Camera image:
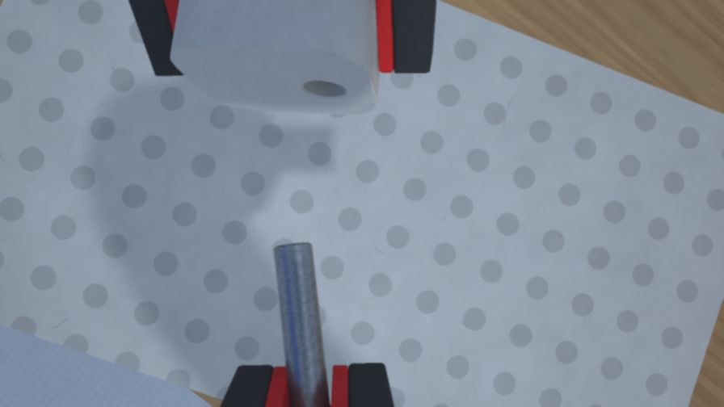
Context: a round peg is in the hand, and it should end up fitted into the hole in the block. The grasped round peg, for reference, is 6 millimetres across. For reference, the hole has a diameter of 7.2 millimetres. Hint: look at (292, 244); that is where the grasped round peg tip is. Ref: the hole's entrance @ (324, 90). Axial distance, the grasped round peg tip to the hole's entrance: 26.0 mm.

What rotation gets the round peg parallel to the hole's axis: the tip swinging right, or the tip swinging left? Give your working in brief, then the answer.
Tip at (292, 244)
20 mm back along its center line: (306, 376)
If it were straight, that would be at (276, 377)
The difference has a component of 30.3 px right
At about 6.7 px/mm, that's 30.3 / 6.7 = 4.5 mm
Its rear end leans asin(4.5 / 20) = 13° that way, so its tip points left
=> right

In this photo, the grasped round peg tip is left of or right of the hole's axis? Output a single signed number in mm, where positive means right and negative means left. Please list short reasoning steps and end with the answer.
Tip at (292, 244), hole at (324, 90)
Gap along the axis ≈ 26.0 mm
Pushed straight in, it lands at (312, 86)
Its miss has a component of 13.0 px left
Scale that way ≈ 6.12 px/mm
Offset = 13.0 / 6.12 = 2.1 mm
=> -2.1

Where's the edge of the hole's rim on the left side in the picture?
(303, 87)

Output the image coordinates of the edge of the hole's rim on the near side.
(325, 82)

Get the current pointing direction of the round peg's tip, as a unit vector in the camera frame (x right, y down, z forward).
[-0.12, -0.98, 0.12]

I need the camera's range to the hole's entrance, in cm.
9.0 cm

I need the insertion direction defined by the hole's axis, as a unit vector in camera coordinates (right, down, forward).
[0.10, -0.98, 0.16]

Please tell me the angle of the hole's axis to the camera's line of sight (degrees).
69°
